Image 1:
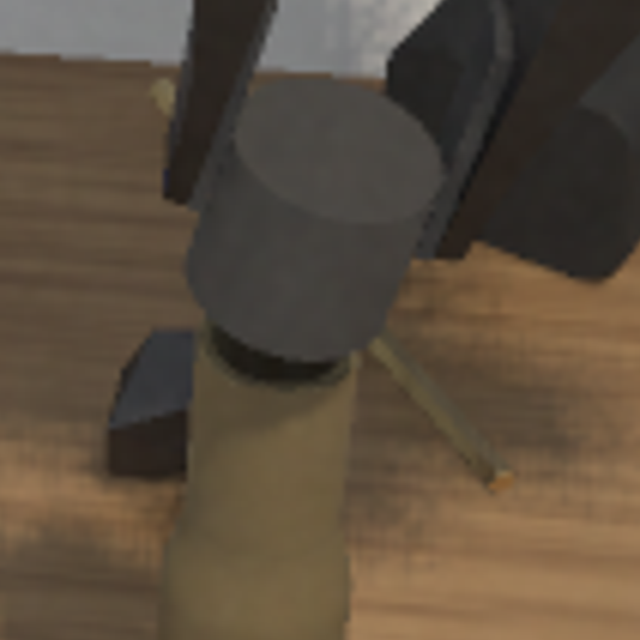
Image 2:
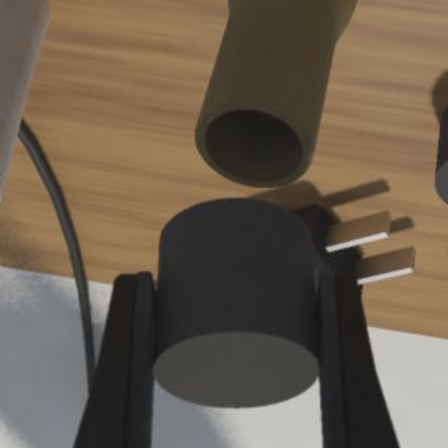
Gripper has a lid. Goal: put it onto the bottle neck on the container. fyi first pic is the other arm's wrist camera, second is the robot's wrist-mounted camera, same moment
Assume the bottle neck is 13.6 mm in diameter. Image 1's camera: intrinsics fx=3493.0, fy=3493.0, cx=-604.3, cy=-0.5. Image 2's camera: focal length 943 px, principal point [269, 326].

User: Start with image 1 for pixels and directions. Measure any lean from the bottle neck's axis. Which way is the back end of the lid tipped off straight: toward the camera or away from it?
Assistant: The back end is tipped toward the camera.

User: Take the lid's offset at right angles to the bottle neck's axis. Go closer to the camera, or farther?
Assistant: Farther.

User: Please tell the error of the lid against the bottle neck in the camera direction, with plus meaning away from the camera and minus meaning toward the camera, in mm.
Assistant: -4.9 mm

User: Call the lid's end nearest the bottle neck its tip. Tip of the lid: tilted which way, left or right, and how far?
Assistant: 11° to the left
